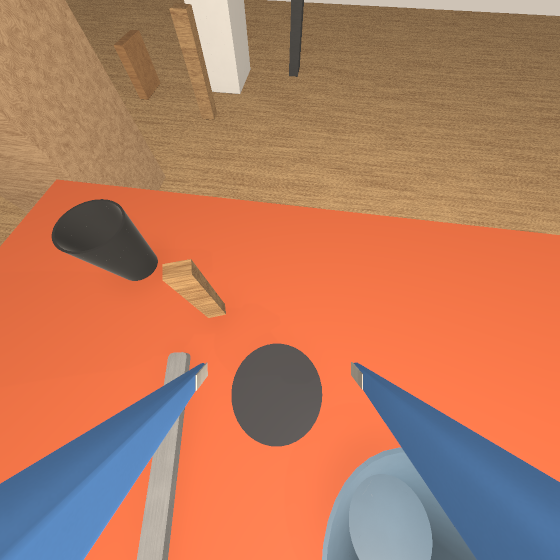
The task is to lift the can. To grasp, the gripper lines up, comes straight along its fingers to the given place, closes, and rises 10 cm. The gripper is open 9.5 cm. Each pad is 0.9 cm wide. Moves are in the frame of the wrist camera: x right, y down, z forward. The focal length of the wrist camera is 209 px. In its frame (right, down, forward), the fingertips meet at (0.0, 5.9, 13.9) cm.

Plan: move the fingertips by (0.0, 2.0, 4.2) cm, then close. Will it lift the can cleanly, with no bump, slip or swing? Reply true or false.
true

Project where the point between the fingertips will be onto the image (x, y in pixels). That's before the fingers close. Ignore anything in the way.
(279, 370)
